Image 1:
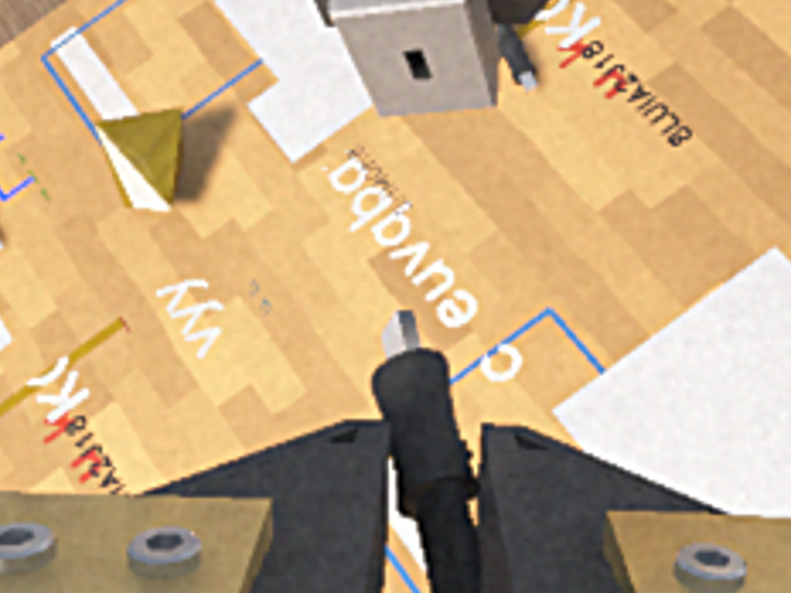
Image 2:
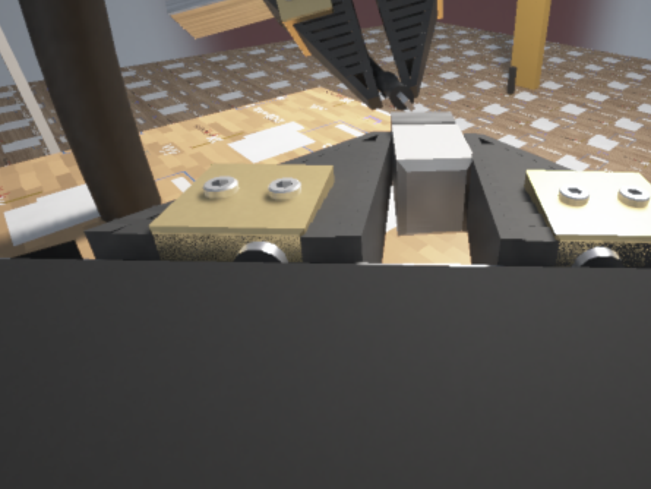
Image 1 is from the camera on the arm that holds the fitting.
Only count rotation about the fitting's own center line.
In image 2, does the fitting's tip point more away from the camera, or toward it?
toward

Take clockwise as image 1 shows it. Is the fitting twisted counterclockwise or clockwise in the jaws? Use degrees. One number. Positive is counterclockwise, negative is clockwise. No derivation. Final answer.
-22
